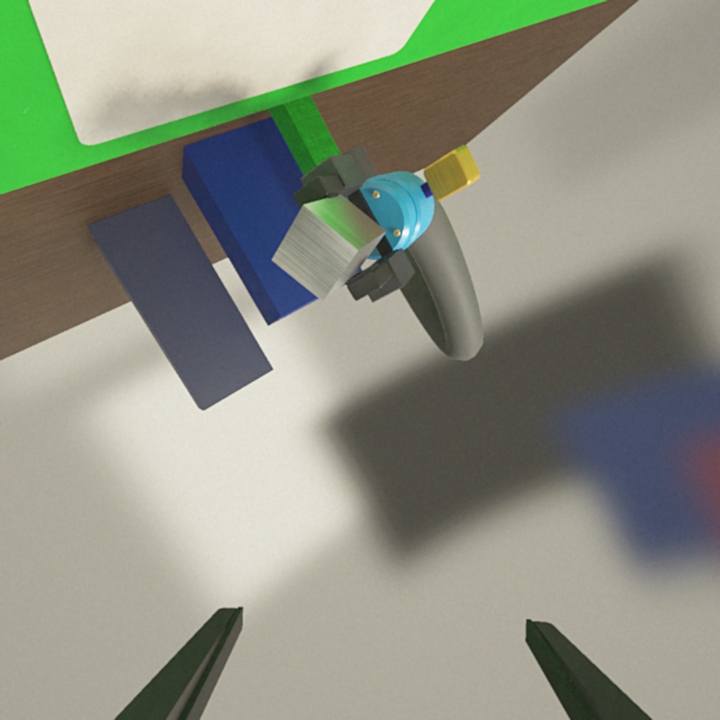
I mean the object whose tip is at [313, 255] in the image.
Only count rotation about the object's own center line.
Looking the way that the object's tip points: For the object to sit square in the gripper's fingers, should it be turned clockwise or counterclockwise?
Counterclockwise
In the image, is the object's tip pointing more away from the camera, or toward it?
Toward
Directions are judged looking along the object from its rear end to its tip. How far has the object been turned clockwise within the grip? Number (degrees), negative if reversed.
22
